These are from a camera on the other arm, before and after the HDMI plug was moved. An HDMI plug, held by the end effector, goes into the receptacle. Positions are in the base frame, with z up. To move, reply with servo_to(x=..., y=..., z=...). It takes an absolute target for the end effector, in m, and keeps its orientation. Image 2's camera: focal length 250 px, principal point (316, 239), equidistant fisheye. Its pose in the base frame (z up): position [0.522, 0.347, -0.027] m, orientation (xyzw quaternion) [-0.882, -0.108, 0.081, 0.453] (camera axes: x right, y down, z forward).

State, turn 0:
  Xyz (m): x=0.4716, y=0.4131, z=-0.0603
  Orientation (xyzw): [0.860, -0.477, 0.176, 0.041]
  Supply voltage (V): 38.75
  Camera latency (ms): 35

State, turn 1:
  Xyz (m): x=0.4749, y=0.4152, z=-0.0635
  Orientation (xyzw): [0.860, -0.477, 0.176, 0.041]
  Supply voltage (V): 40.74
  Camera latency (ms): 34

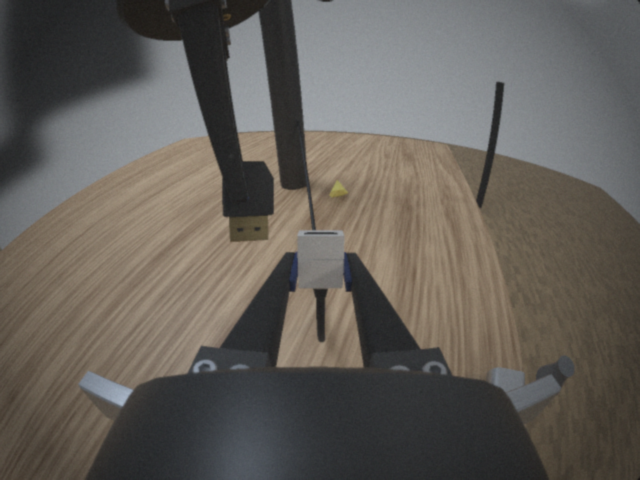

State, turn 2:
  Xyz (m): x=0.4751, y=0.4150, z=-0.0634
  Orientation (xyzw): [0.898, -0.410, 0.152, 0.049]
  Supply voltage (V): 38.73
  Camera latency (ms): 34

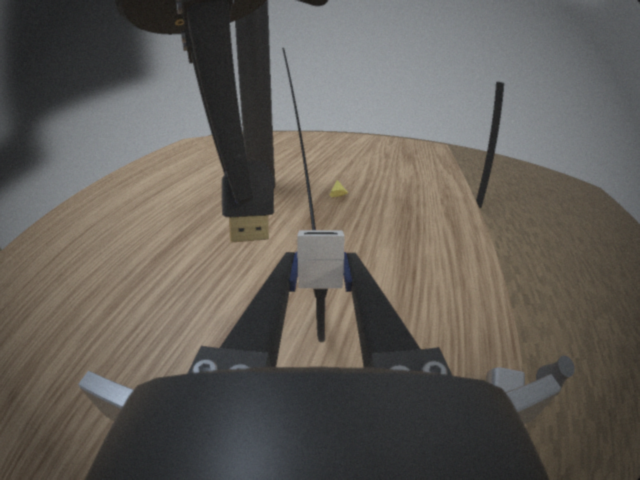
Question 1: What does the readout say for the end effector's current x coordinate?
0.4751

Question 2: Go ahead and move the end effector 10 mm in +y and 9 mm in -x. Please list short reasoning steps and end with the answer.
Now at x=0.4751, y=0.4150, z=-0.0634
Move by x=-0.0090, y=0.0100, z=0.0000
x: 0.4751 - 0.0090 = 0.4661
y: 0.4150 + 0.0100 = 0.4250
z: -0.0634 + 0.0000 = -0.0634
=> servo_to(x=0.4661, y=0.4250, z=-0.0634)

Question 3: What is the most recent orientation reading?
[0.898, -0.410, 0.152, 0.049]

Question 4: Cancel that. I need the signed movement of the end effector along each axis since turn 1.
x=0.0002, y=-0.0002, z=0.0001
